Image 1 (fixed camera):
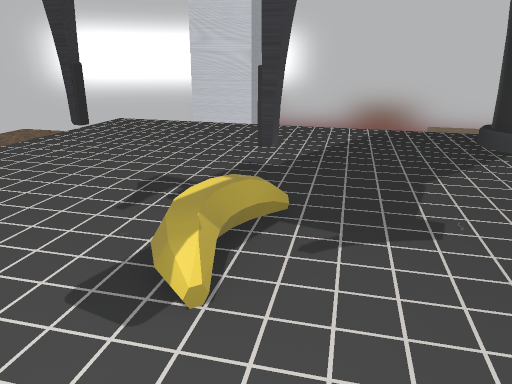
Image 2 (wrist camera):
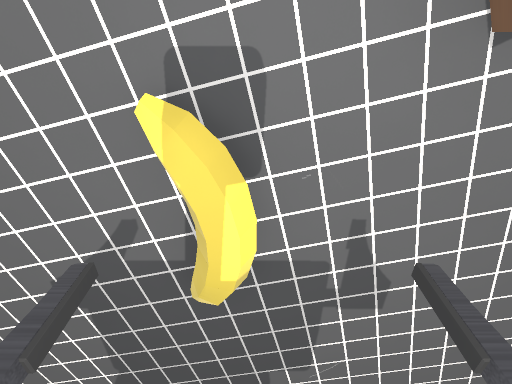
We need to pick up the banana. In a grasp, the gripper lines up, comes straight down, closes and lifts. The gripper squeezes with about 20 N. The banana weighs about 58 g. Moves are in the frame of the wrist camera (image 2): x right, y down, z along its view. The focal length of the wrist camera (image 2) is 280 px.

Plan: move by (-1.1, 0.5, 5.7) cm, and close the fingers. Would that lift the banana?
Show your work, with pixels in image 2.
Open fingertips: (136, 249) and (333, 249)
Their height above the table: 1.0 cm
Way in: clear.
The fingers overlap it by 1.7 cm from their tips.
Width at the pads: 3.1 cm
Once gripped, the pads press on it about 10° from head-on.
Weight: about 58 g
Center of mass: (213, 222), 2.1 cm horizontally from the middle of where it's gripped
The pads can hold that.
Answer: Yes.

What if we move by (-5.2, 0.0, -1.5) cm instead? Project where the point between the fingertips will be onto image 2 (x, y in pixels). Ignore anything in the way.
(75, 282)

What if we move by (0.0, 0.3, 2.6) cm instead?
(255, 259)

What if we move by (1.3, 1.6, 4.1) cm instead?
(282, 278)
